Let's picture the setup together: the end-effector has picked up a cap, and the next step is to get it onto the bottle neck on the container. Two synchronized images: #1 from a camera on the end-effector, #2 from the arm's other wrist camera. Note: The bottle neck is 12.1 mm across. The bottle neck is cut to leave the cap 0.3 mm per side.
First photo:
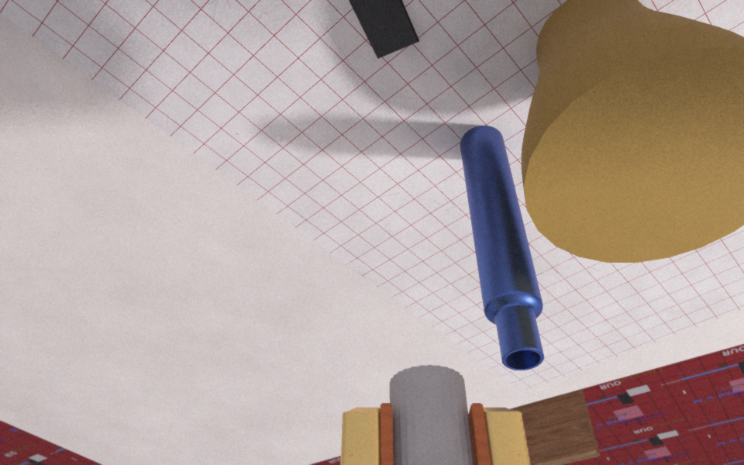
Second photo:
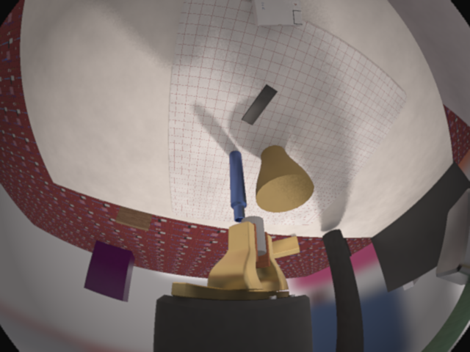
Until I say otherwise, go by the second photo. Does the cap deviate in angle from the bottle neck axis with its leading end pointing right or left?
Right

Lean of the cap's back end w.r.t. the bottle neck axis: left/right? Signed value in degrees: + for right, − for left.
-3

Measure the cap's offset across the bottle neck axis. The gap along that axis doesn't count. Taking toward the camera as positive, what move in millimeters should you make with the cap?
-41.7 mm

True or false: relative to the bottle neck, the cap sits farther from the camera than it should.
False

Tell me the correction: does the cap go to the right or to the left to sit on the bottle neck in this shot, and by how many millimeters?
To the left, 10.9 millimeters

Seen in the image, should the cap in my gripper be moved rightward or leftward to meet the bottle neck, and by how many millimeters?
Leftward, 10.9 mm

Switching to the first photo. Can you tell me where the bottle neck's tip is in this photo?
(523, 359)

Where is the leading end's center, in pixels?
(426, 383)

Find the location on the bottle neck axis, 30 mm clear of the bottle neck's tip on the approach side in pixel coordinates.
(542, 462)

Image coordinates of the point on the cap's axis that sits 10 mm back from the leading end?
(429, 427)

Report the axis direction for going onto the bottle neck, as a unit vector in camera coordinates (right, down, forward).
[0.02, -0.70, 0.71]

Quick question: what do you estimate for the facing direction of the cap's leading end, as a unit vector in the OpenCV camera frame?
[0.00, -0.75, 0.66]

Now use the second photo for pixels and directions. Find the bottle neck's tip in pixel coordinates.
(239, 220)

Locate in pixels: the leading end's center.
(252, 220)

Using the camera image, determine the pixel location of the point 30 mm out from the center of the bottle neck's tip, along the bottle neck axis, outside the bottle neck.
(241, 246)

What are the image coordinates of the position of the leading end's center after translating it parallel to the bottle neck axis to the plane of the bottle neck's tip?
(249, 194)

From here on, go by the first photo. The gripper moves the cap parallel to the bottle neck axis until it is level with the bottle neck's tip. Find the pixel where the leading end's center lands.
(422, 292)
